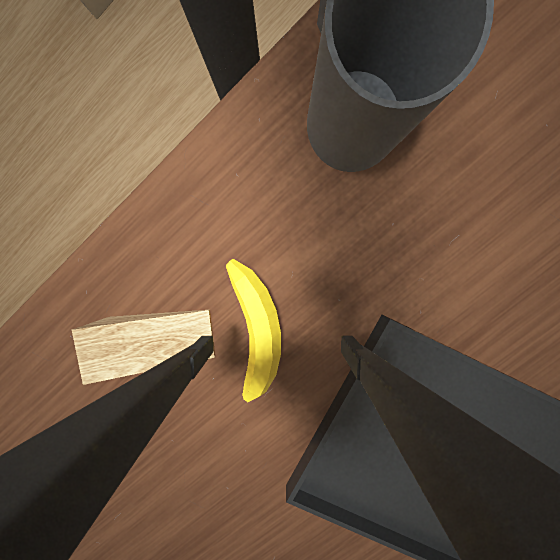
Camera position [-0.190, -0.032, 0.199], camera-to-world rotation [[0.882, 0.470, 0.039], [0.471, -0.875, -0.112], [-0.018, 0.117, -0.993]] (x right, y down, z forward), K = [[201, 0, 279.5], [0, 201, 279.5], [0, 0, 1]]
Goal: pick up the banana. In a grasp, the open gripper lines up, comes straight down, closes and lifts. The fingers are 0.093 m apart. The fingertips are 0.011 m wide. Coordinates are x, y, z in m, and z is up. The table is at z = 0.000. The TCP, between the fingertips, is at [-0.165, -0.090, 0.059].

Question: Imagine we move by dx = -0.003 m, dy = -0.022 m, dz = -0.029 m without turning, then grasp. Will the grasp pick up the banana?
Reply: No

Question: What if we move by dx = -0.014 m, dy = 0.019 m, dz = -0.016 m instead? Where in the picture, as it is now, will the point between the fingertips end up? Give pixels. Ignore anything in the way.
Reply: [273, 307]

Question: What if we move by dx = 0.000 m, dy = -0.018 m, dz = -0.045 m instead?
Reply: [269, 339]

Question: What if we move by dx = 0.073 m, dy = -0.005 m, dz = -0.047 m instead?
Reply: [341, 361]

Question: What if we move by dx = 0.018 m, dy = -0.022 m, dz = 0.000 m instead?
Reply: [283, 379]
